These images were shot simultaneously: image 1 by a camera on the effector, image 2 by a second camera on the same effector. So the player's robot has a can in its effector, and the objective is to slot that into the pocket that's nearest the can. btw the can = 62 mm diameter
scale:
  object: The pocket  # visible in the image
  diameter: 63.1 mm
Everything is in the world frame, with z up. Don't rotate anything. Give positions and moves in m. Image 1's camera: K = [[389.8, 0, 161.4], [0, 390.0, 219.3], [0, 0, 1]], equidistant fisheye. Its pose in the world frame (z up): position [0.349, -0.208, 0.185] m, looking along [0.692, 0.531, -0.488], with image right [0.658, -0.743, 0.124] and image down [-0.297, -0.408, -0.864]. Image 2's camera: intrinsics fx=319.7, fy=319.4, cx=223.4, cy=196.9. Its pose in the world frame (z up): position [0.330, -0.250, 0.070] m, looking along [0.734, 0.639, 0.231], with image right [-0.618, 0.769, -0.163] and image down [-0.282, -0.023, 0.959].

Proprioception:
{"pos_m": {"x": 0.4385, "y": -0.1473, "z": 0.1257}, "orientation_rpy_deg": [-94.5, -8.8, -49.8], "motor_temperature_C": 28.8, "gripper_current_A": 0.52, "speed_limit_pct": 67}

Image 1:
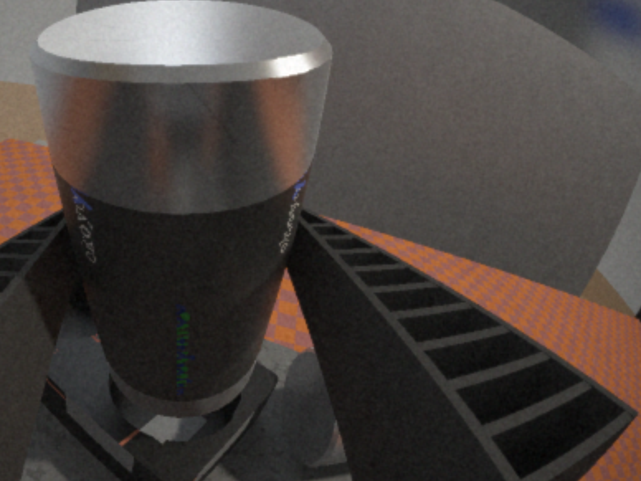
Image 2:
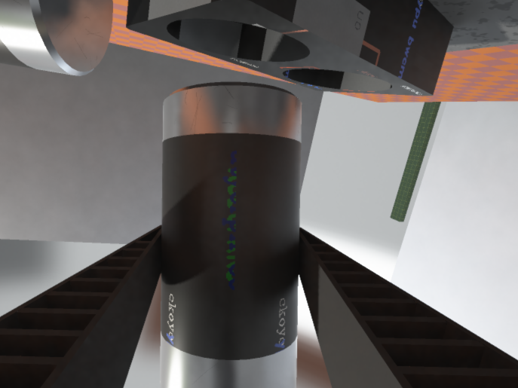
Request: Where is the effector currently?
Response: {"x": 0.4385, "y": -0.1473, "z": 0.1257}
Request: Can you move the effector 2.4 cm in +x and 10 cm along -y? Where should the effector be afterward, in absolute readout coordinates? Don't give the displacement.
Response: {"x": 0.4625, "y": -0.2473, "z": 0.1257}
